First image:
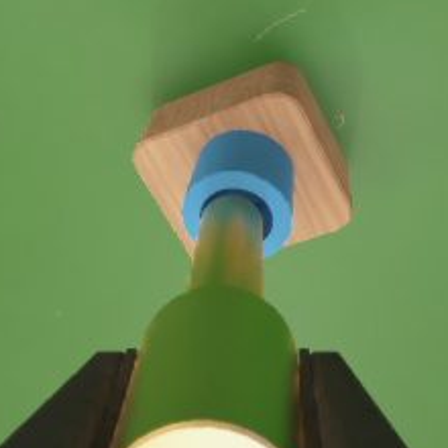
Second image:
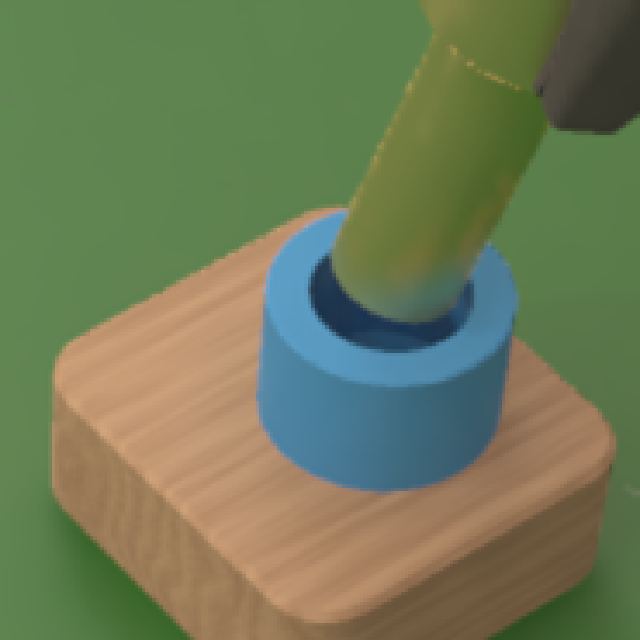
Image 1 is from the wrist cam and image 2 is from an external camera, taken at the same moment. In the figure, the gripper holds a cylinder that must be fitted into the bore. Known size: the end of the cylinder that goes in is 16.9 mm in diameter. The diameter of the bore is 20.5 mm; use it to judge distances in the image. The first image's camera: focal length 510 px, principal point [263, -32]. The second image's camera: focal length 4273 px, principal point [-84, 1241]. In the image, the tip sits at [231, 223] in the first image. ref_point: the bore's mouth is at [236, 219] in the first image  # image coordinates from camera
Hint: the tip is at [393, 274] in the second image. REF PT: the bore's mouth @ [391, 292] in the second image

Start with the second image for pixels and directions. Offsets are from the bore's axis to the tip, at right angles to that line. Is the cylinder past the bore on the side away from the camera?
Yes
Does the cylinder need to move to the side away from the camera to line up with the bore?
No
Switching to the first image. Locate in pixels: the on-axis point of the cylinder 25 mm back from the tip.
[225, 284]
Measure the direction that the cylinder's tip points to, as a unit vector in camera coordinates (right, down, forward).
[-0.01, -0.05, 1.00]
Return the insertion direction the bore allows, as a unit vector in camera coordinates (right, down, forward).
[0.09, -0.29, 0.95]
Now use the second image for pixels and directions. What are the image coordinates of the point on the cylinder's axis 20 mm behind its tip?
[451, 160]
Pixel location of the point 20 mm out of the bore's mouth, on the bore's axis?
[405, 170]
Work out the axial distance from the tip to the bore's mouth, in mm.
2.1
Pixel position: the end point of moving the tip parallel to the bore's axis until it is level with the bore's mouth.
[392, 286]
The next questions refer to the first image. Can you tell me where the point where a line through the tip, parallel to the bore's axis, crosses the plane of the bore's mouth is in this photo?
[232, 217]
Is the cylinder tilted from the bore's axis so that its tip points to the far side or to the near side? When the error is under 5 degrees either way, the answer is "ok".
far side
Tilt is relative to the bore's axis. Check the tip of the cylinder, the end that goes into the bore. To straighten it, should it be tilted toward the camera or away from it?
Toward the camera
